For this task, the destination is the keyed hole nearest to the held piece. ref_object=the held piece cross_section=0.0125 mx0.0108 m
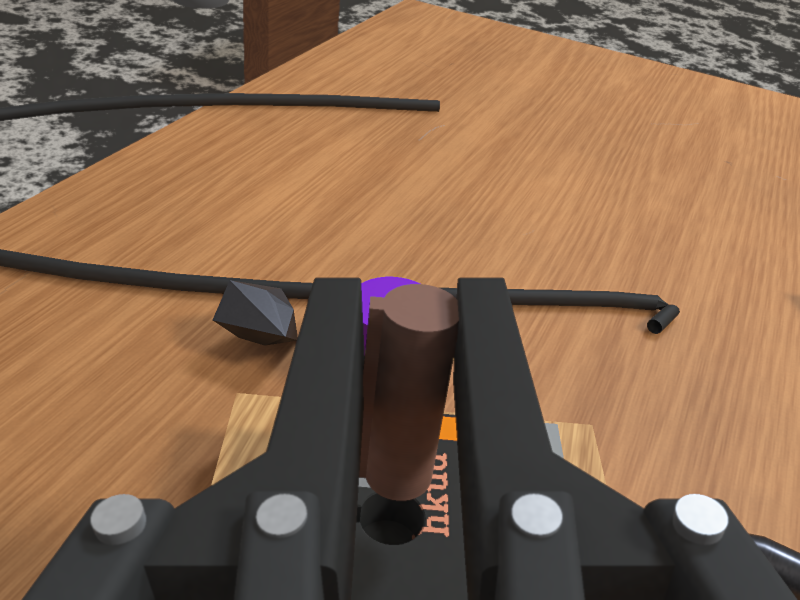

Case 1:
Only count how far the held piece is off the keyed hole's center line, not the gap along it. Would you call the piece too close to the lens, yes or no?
Yes

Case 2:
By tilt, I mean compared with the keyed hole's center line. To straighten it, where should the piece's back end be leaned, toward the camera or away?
It should be leaned toward the camera.

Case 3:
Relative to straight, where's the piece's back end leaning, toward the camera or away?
It's leaning away from the camera.
